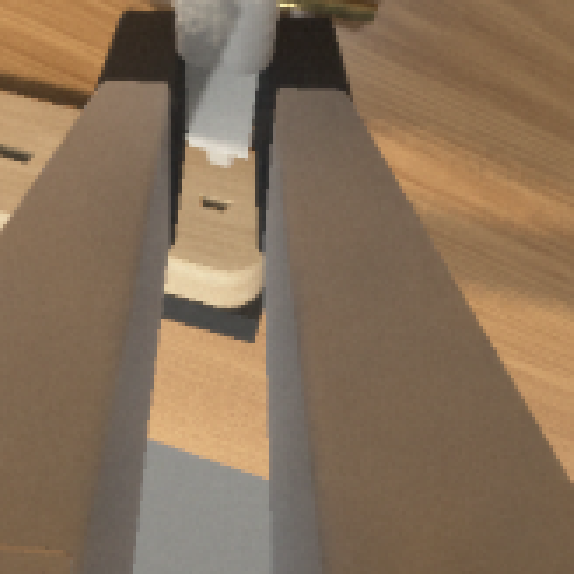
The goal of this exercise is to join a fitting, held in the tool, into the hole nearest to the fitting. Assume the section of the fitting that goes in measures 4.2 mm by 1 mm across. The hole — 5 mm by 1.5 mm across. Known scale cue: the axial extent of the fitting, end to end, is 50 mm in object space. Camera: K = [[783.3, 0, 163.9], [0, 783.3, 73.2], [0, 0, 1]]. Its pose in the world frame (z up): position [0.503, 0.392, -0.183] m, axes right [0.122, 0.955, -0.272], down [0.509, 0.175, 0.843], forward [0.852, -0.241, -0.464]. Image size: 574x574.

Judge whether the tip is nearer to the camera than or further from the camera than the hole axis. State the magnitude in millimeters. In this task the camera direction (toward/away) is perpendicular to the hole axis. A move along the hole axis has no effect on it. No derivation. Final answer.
Further, 3 mm

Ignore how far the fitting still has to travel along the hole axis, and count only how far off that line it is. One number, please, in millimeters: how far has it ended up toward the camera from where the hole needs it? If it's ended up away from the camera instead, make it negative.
-3 mm

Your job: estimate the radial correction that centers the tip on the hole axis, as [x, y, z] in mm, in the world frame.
[0.0, 0.2, 3.2]

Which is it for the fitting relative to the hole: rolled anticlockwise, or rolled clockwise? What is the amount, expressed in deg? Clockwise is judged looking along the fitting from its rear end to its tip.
Can't tell exactly from this view: somewhere between 10 deg clockwise and 23 deg anticlockwise. A closer look or another angle would help.

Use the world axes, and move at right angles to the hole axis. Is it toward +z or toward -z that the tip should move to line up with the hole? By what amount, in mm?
+z, 3 mm

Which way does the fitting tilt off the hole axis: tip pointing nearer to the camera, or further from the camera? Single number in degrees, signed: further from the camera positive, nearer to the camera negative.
0

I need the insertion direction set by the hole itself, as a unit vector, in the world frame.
[1.00, -0.08, 0.00]

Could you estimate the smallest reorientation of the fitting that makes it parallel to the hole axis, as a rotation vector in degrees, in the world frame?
[0, 0, 0]

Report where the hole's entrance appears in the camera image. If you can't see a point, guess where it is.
(215, 203)

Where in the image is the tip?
(219, 161)

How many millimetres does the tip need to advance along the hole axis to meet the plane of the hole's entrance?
9 mm

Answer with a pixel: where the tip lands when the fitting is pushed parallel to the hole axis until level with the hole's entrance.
(218, 184)

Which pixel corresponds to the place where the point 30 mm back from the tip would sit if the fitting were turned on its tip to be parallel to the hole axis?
(224, 57)

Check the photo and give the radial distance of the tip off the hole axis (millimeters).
3 mm
